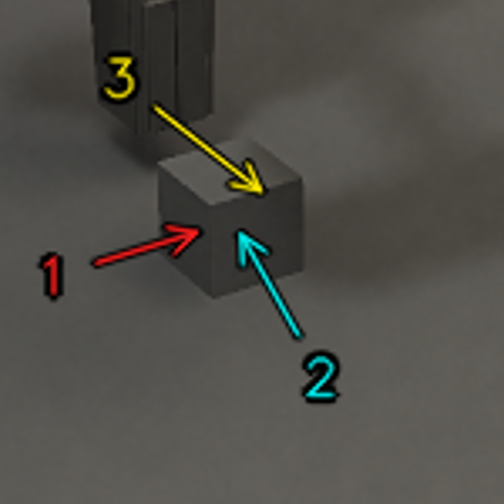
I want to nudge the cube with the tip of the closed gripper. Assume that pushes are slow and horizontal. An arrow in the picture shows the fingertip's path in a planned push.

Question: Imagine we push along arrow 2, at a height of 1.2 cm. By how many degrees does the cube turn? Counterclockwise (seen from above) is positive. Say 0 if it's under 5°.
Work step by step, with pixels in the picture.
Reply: The push goes from (298, 335) to (241, 234).
In the picture, it goes mostly up.
The center of mass is at (230, 216).
The push's line passes through the center of mass.
Pushing up, through the center of mass, slides it with almost no turn.
Answer: 0
